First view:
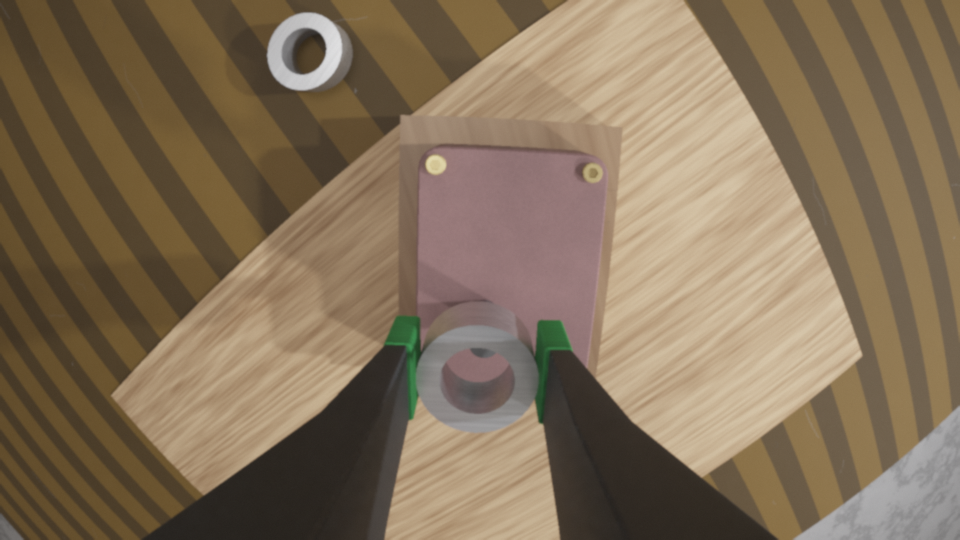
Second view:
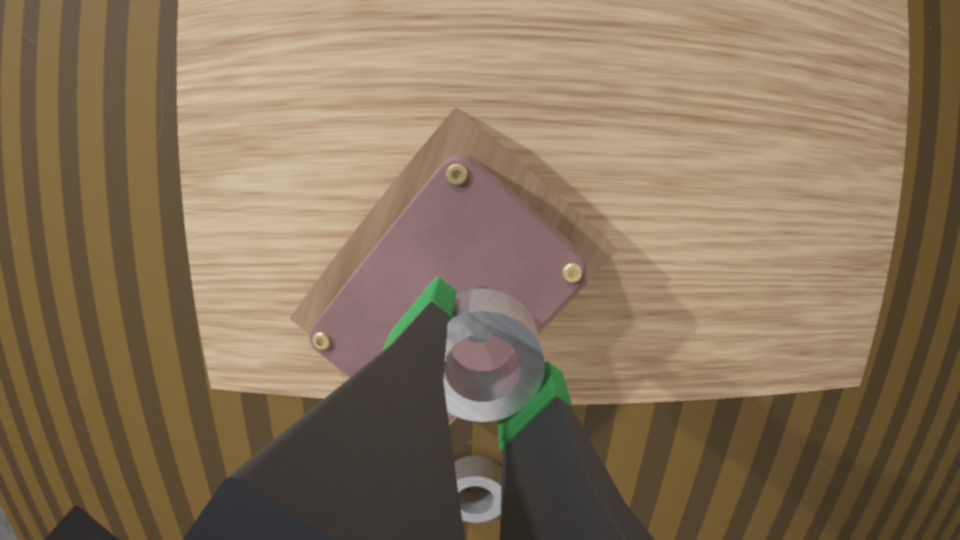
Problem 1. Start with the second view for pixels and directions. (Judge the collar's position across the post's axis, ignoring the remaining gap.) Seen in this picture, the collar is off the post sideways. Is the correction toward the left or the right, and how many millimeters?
Toward the left, 1.2 mm

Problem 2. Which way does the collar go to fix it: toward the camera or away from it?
Toward the camera, 1.2 mm.
